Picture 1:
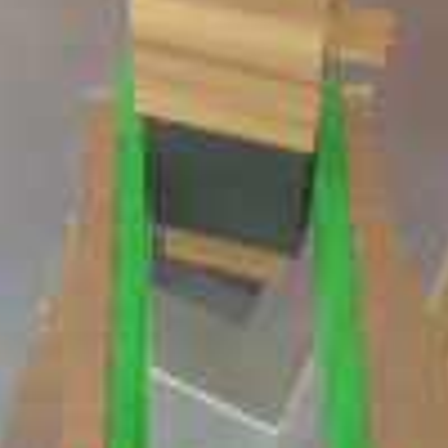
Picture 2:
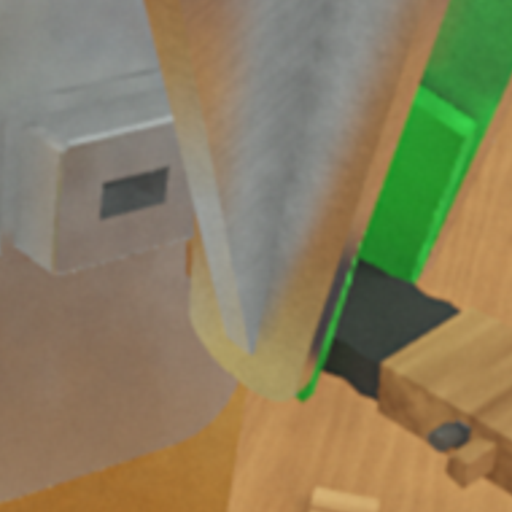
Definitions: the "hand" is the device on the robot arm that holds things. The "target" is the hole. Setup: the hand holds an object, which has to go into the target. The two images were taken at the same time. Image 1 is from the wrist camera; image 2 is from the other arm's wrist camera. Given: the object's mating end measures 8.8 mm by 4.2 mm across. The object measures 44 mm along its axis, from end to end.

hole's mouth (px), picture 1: (203,276)
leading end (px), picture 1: (228,243)
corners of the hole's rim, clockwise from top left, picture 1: (163,222), (268,275), (243,330), (137,276)
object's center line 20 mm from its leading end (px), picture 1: (232,131)
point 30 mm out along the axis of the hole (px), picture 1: (232,151)
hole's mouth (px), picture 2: (134,193)
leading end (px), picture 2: (215,239)
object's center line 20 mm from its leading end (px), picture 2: (366,326)
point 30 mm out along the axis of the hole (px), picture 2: (322,307)
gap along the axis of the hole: 15.7 mm
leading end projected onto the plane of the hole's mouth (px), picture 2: (123,184)
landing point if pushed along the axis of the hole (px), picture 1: (213,302)
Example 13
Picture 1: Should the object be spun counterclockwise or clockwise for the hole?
Clockwise
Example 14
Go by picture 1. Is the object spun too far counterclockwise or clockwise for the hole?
Counterclockwise
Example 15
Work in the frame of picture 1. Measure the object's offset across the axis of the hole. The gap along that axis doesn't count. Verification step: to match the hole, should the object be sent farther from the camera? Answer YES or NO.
YES
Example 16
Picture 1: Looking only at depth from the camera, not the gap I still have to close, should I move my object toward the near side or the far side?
Toward the far side.
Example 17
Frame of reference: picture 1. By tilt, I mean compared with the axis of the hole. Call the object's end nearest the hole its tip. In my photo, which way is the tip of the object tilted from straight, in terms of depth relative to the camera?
Toward the camera
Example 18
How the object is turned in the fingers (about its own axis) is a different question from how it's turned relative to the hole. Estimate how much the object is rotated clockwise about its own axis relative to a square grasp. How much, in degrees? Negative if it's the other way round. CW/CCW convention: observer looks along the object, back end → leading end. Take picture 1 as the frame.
15
